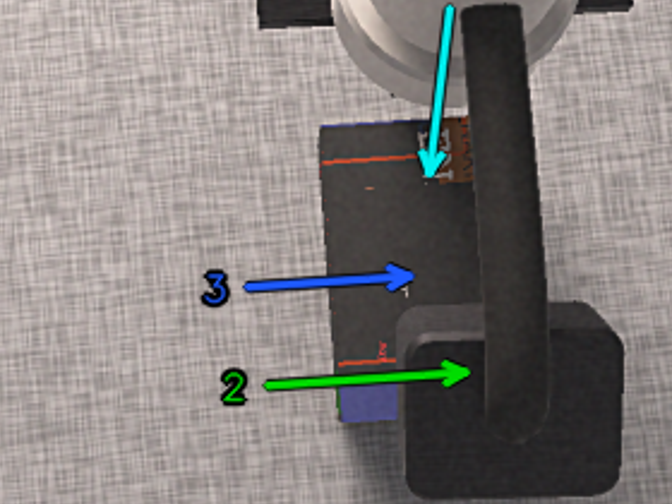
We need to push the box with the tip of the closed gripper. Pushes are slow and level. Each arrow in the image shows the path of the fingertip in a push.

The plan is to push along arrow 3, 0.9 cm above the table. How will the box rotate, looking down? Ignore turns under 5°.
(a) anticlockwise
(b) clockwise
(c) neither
c
